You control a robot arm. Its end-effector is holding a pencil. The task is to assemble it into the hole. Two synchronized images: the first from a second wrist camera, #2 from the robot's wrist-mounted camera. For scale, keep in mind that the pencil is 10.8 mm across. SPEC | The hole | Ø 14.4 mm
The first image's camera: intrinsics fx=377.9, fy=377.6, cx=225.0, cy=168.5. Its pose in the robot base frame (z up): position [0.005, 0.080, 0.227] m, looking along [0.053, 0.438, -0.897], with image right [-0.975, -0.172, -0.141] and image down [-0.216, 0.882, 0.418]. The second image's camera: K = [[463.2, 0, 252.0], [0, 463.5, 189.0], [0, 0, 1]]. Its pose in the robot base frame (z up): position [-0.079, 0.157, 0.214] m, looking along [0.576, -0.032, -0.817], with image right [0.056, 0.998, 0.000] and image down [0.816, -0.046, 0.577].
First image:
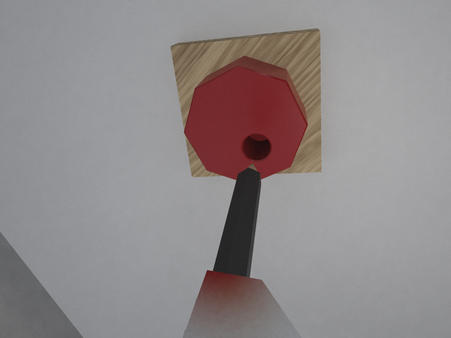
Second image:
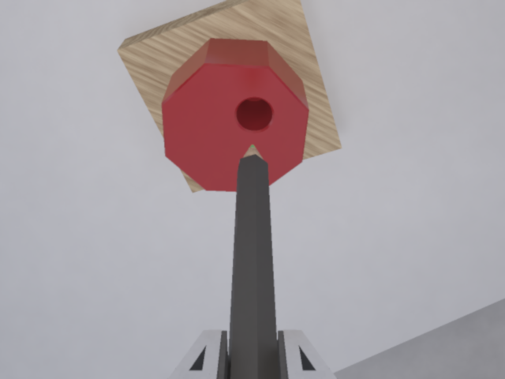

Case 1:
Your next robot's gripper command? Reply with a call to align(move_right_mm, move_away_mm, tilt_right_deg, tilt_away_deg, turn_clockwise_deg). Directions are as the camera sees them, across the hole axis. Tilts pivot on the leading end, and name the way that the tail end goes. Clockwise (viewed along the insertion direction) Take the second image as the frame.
align(0.7, -0.5, 0, 0, 0)
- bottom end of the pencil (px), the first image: (252, 165)
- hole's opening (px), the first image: (256, 147)
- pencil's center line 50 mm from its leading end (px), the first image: (240, 226)
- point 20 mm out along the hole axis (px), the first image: (253, 163)
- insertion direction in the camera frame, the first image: [0.14, -0.42, 0.90]
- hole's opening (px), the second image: (254, 115)
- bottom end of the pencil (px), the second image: (252, 146)
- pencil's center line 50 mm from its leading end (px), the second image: (252, 239)
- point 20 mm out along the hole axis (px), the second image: (254, 140)
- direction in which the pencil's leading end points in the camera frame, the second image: [0.00, -0.58, 0.82]
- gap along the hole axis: 23.3 mm
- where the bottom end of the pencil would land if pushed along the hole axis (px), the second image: (252, 116)
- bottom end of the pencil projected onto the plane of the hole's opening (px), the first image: (255, 146)
